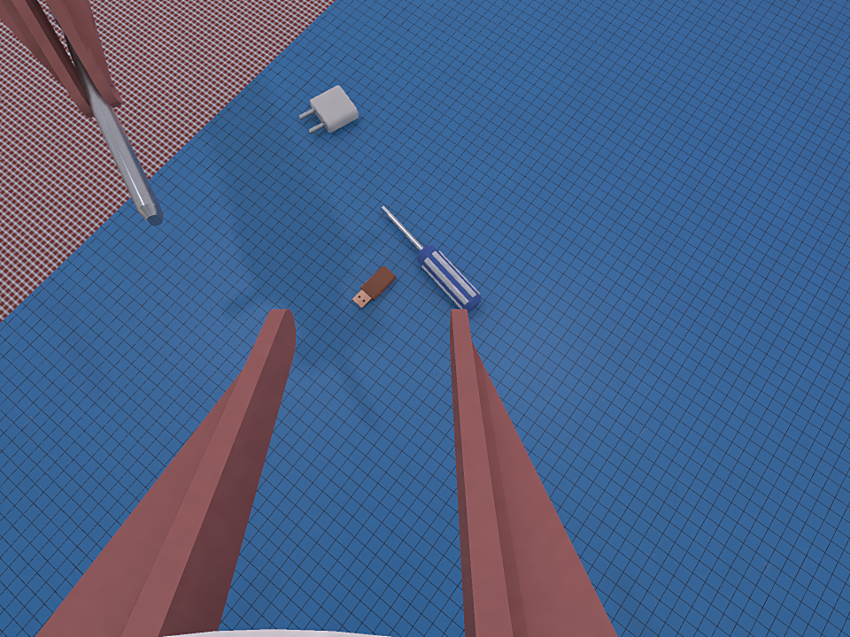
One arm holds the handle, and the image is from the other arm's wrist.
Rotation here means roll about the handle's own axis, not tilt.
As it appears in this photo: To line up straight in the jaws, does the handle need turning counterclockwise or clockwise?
counterclockwise
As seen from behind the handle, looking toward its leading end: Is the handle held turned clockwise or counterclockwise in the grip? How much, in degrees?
counterclockwise, 5°
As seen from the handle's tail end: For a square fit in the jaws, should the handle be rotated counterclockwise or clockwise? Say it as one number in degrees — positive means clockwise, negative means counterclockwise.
5
